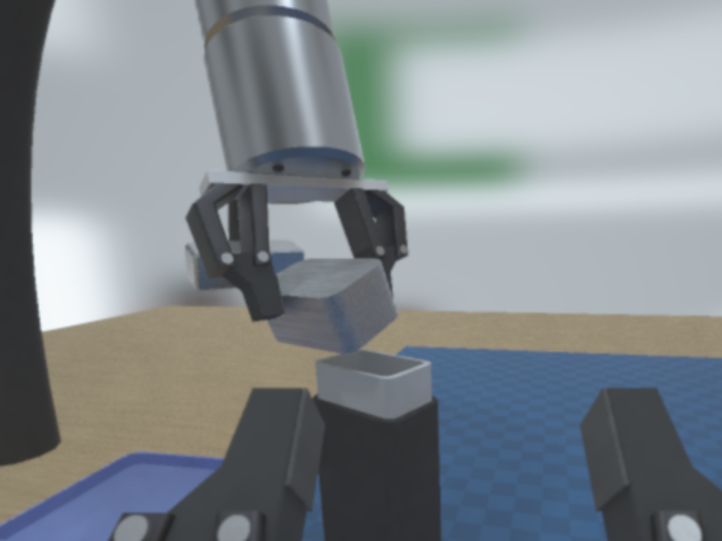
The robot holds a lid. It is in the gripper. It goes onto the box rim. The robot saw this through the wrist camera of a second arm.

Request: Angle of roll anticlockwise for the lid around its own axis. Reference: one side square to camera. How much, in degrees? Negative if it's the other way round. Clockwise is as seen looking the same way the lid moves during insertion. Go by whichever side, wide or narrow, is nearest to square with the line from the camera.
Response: 36
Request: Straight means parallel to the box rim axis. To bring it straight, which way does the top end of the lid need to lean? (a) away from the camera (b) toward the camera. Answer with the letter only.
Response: a
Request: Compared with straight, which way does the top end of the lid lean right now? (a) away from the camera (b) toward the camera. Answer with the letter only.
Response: b
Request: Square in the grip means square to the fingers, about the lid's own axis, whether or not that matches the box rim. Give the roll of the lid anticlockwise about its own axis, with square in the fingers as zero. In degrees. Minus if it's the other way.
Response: 16
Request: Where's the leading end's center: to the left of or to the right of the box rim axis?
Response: Left
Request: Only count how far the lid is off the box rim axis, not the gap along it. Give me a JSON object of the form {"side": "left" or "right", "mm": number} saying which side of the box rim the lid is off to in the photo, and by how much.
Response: {"side": "left", "mm": 17.2}
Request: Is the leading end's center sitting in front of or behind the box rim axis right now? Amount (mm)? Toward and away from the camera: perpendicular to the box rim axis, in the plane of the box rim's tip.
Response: Can't tell exactly from this view: somewhere between 3.0 mm behind and 15.0 mm behind. A closer look or another angle would help.
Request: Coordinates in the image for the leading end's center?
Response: [335, 327]
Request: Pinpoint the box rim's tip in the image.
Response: [372, 362]
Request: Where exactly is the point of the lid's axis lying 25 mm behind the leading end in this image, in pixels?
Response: [318, 283]
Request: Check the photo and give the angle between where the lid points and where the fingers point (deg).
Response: 30°
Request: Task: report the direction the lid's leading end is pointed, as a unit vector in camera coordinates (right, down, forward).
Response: [0.24, 0.84, 0.49]
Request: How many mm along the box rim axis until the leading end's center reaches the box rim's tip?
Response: 18.0 mm
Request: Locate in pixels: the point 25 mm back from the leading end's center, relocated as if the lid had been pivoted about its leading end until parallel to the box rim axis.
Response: [332, 278]
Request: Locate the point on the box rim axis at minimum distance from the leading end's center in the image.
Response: [370, 327]
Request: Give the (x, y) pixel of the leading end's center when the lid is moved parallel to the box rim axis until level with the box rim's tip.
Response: [338, 360]
